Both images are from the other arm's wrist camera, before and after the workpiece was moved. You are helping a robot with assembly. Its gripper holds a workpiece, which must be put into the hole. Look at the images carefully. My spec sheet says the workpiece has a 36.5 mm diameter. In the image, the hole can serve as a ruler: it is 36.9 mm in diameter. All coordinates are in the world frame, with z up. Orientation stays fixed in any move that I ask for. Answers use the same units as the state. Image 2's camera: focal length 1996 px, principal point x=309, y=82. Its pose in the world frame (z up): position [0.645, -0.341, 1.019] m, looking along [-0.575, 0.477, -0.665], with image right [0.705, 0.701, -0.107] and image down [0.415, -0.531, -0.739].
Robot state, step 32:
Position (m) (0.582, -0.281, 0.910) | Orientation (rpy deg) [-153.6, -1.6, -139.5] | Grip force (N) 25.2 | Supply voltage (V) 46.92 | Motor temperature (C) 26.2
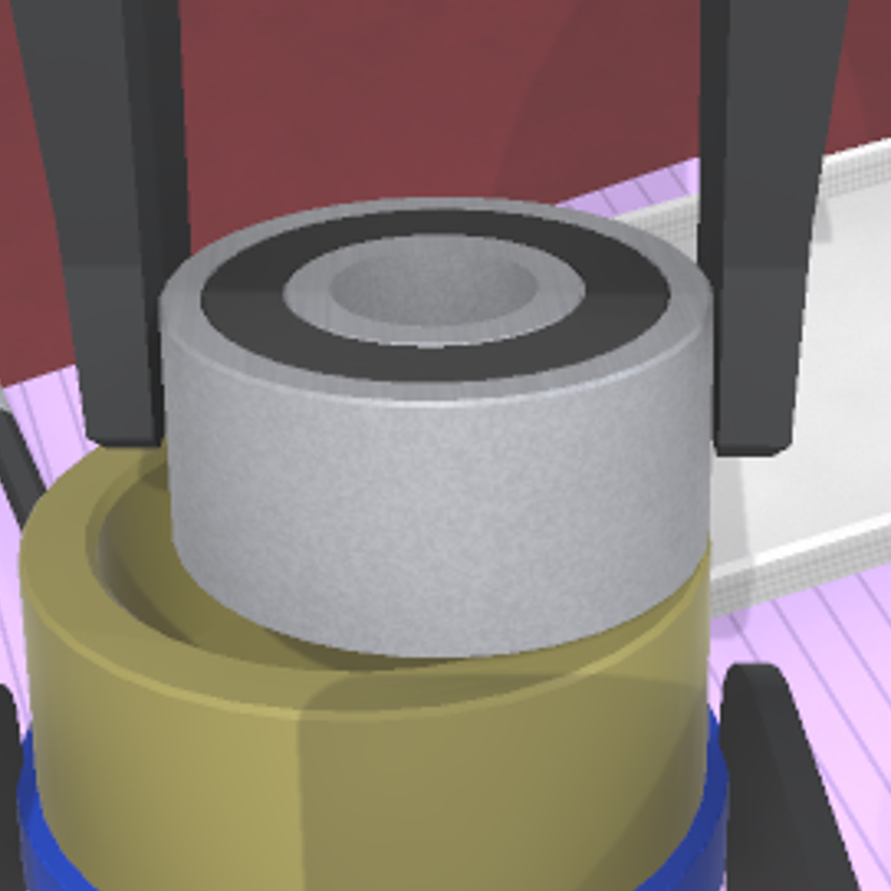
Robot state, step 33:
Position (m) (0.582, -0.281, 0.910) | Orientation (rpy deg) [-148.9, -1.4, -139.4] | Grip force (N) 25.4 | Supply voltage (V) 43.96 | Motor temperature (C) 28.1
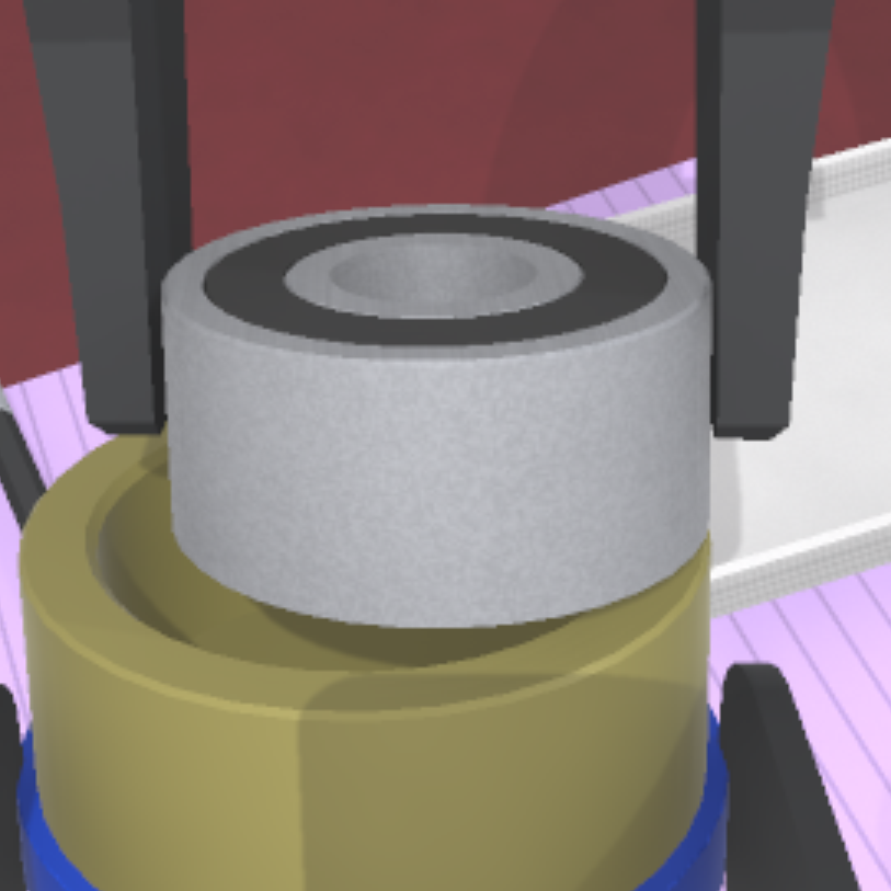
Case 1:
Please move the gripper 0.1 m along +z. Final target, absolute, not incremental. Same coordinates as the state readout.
(0.582, -0.281, 1.010)
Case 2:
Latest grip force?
25.4 N
